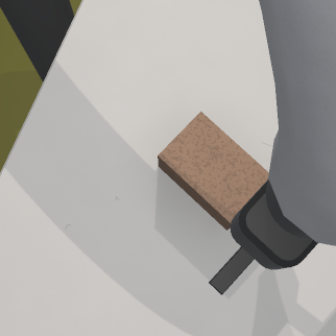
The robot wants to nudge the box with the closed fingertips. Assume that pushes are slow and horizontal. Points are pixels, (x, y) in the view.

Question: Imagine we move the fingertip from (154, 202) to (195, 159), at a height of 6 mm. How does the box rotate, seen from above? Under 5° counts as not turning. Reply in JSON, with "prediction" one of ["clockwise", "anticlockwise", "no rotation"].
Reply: {"prediction": "clockwise"}
